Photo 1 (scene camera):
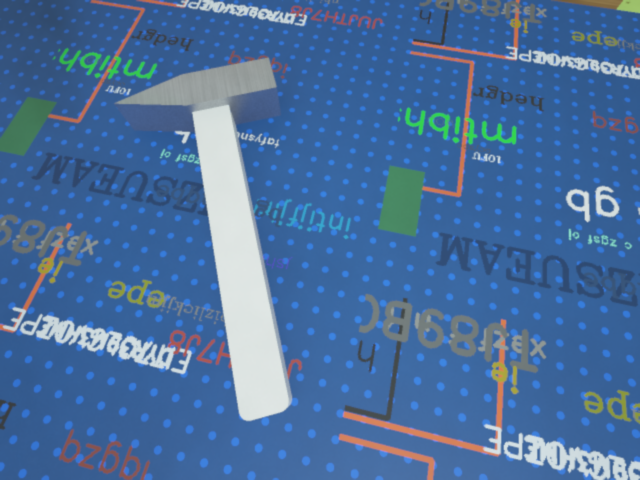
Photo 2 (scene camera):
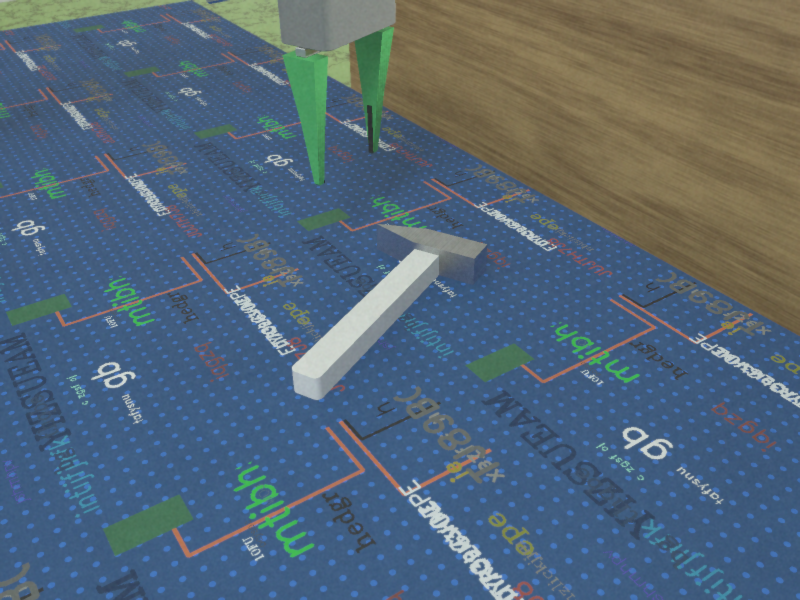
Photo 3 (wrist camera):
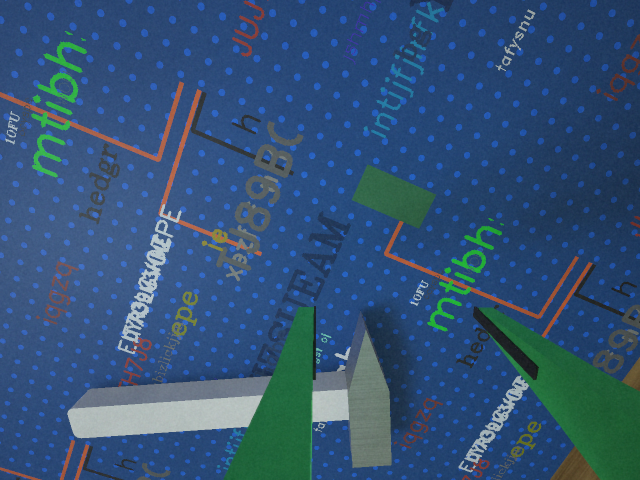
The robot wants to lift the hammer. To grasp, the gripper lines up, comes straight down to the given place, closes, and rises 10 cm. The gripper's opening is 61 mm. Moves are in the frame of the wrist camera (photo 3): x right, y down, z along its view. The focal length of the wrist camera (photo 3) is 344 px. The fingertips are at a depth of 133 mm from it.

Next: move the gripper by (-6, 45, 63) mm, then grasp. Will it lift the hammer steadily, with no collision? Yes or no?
Yes

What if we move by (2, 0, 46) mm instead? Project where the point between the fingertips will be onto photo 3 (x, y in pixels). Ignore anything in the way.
(380, 292)

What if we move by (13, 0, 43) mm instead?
(402, 293)
